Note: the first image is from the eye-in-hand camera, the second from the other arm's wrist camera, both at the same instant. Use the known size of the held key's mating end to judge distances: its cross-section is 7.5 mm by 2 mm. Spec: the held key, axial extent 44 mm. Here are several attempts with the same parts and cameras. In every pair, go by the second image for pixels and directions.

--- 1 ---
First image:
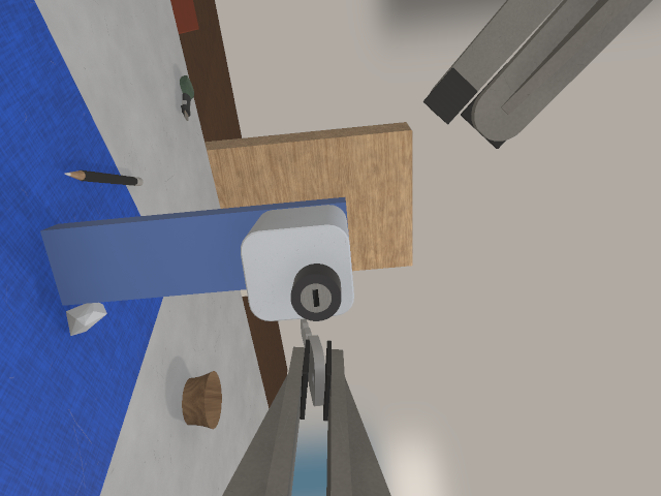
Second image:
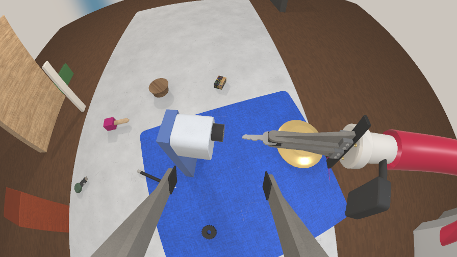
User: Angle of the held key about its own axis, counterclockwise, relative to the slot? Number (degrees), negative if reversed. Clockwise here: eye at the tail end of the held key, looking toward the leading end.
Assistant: -6
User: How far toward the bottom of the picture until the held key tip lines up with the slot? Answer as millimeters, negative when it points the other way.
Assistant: -2.6
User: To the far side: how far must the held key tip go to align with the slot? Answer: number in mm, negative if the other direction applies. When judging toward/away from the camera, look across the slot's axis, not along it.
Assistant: -3.1
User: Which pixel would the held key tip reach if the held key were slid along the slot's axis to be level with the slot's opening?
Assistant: (223, 135)

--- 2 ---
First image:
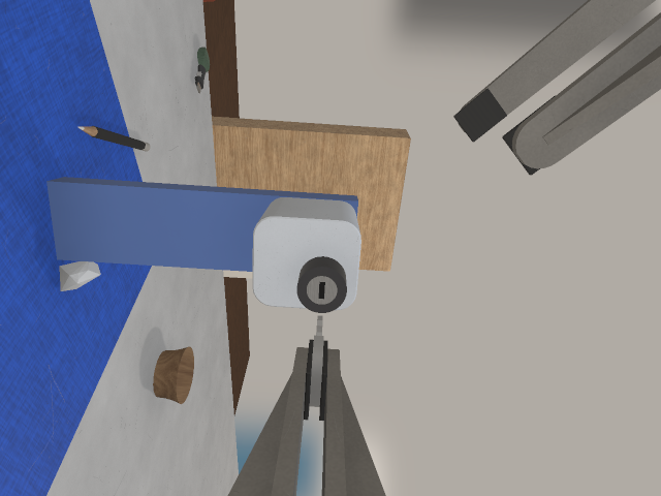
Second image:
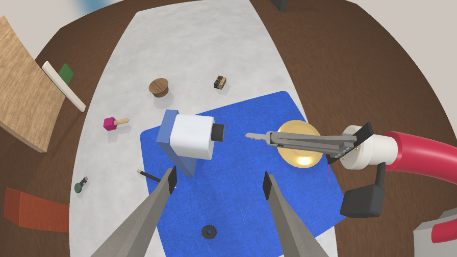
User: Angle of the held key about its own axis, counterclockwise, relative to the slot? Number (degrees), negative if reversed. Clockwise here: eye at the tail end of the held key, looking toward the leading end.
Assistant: 0
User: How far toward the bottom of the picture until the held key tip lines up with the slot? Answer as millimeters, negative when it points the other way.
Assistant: 0.0
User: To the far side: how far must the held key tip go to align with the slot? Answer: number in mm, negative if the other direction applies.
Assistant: 0.0
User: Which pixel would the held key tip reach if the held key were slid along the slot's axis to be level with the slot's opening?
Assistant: (223, 133)

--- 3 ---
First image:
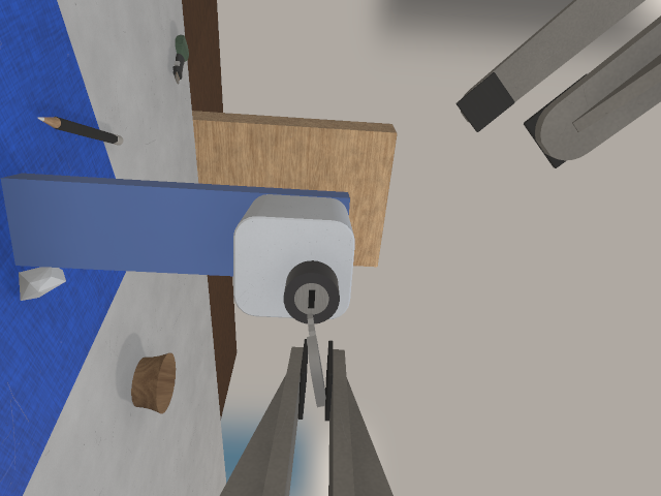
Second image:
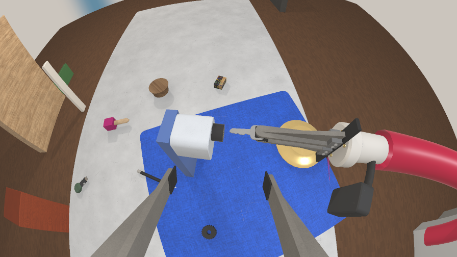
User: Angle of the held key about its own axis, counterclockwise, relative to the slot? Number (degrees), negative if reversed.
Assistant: 12
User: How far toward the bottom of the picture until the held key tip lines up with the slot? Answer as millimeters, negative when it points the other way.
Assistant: 3.3
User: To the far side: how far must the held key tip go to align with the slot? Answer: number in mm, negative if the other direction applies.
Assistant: -1.9
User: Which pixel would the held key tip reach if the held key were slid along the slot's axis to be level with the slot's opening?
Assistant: (224, 130)
